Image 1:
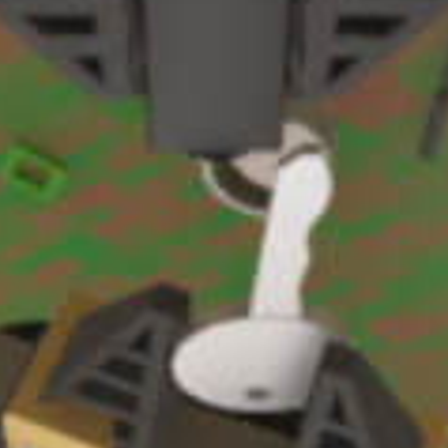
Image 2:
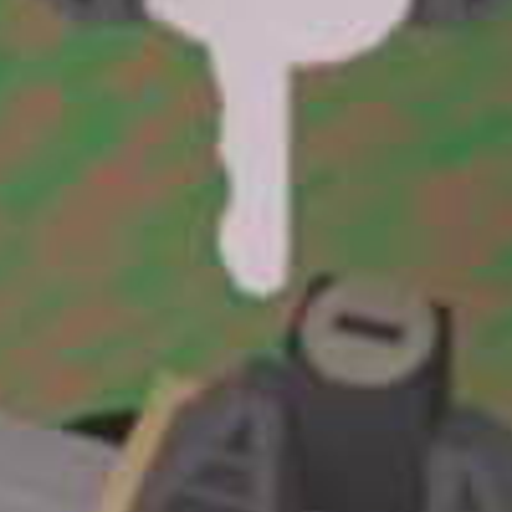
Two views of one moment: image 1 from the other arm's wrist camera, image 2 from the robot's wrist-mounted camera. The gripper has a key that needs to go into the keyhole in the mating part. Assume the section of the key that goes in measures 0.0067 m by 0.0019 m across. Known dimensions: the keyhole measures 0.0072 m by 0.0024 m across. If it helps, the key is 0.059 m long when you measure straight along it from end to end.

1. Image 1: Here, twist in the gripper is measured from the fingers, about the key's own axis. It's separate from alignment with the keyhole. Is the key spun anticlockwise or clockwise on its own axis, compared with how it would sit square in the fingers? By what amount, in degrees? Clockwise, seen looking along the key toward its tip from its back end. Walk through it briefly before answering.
Across its tip, its midline runs from (302, 149) to (320, 150)
Square in the fingers, that would run from (303, 146) to (320, 152)
So it's rolled about 20° clockwise
Final answer: 20 deg clockwise

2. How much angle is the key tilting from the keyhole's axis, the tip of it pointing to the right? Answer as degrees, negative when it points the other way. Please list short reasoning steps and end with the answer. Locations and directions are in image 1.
Tip at (311, 149)
50 mm back along its center line: (260, 372)
If it were straight, that would be at (288, 374)
The difference has a component of 27.6 px to the left
At about 6.7 px/mm, that's 27.6 / 6.7 = 4.1 mm
Its back end leans asin(4.1 / 50) = 5° that way, so its tip points to the right
Final answer: 5

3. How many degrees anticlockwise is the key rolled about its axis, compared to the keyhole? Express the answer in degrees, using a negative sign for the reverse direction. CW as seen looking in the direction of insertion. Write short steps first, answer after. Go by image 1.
Across its tip, its midline runs from (302, 149) to (320, 150)
Matched to the keyhole, that would run from (302, 149) to (320, 150)
So it's rolled about 0°
Final answer: 0

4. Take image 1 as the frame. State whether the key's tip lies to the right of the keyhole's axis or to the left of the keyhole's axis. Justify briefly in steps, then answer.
Tip at (311, 149), keyhole at (215, 119)
Gap along the axis ≈ 4.1 mm
Pushed straight in, it lands at (314, 125)
Its miss has a component of 98.6 px to the right
Scale that way ≈ 8.99 px/mm
Offset = 98.6 / 8.99 = 11.0 mm
Final answer: Right

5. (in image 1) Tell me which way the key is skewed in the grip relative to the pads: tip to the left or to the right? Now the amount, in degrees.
0 deg

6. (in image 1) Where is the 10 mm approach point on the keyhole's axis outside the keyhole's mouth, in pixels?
(215, 177)

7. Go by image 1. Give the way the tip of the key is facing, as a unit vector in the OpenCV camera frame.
[0.09, -0.64, -0.76]

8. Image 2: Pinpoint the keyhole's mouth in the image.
(368, 328)

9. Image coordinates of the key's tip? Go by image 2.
(255, 284)

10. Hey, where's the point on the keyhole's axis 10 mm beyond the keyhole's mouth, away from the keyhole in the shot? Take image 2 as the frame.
(364, 266)

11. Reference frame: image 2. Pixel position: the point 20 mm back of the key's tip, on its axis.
(252, 148)

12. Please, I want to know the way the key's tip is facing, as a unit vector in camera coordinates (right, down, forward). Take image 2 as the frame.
[-0.01, 0.67, 0.74]

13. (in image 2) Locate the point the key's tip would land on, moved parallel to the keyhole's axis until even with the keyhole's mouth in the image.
(259, 309)
